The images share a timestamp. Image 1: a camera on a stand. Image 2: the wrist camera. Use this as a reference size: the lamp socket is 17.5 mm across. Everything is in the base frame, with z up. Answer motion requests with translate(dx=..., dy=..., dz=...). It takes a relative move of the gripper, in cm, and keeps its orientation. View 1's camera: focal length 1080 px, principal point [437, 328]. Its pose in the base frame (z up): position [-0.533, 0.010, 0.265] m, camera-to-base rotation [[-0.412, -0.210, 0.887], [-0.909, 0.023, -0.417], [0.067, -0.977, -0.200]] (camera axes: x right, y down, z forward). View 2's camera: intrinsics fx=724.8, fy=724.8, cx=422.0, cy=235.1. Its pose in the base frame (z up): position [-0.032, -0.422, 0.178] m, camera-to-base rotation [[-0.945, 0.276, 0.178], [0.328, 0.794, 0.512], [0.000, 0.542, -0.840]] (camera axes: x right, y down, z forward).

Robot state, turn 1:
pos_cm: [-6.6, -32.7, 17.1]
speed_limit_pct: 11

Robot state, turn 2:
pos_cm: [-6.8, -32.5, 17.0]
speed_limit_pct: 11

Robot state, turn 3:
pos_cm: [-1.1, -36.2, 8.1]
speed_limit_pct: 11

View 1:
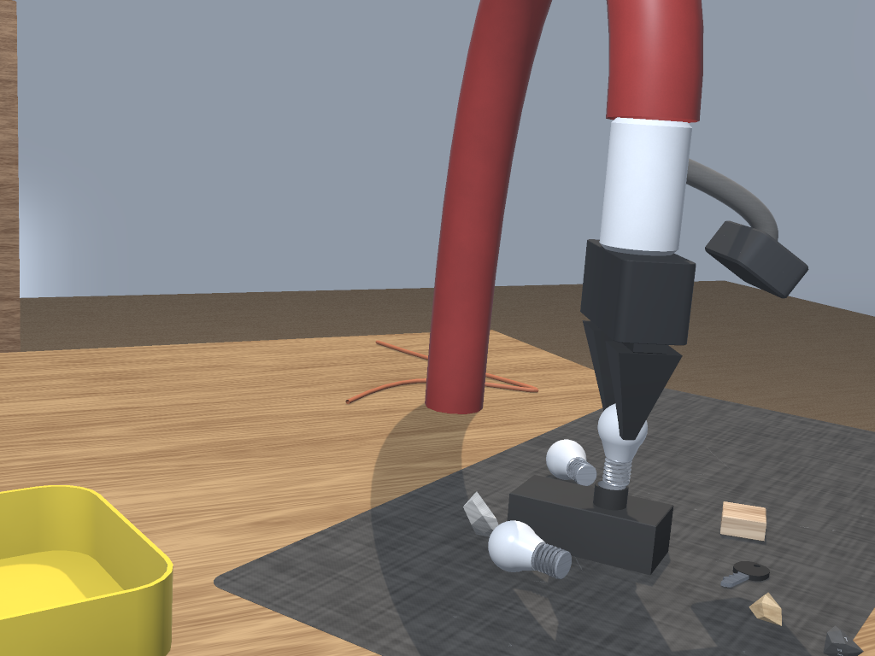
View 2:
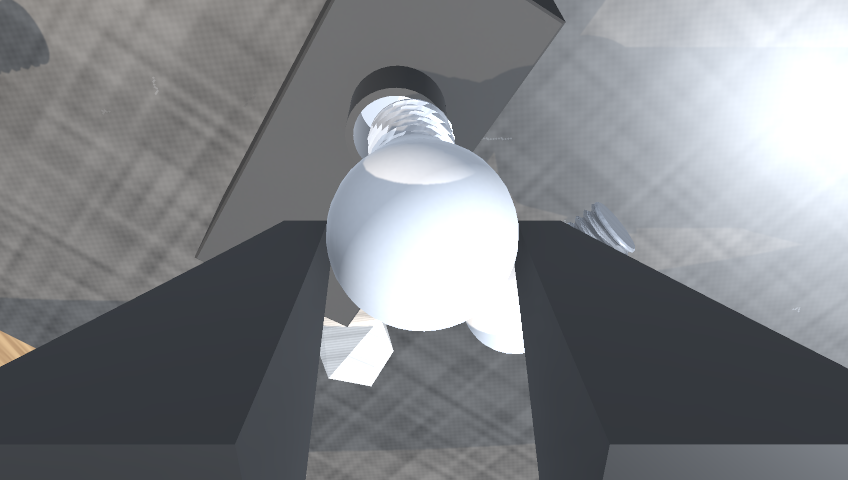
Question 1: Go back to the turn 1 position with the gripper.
translate(dx=-5.5, dy=3.5, dz=9.0)

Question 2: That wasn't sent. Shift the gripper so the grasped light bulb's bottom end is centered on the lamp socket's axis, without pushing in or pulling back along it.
translate(dx=0.3, dy=0.0, dz=0.0)

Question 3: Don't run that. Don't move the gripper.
translate(dx=0.0, dy=0.0, dz=0.0)
